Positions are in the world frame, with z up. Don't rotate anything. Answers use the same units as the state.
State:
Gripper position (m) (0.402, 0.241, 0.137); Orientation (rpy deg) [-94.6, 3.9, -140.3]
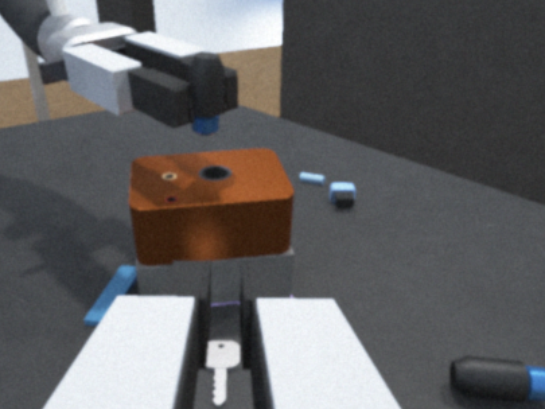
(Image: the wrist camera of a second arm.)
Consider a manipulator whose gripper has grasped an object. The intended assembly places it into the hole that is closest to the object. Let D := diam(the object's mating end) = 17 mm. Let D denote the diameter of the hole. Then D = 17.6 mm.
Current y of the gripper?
0.241
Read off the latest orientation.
[-94.6, 3.9, -140.3]
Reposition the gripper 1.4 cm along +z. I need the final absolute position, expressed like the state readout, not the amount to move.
(0.402, 0.241, 0.151)
